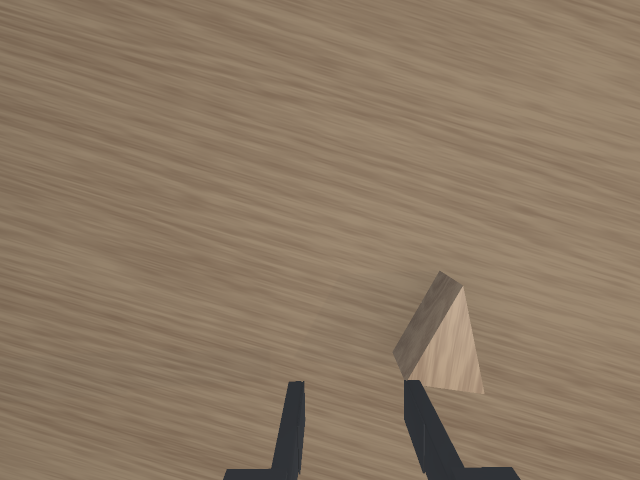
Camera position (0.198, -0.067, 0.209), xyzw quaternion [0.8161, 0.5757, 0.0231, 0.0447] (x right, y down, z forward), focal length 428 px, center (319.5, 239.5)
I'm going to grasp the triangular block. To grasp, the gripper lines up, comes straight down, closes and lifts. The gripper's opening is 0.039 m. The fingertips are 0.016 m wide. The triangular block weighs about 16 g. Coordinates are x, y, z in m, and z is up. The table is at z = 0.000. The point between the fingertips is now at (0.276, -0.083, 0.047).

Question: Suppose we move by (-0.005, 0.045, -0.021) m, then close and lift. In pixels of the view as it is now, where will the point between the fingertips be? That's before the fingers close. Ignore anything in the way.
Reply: (444, 334)

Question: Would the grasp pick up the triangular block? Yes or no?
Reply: Yes

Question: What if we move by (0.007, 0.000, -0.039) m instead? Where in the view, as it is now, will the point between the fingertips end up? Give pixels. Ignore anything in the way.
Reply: (353, 374)

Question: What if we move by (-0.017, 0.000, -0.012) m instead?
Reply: (338, 349)
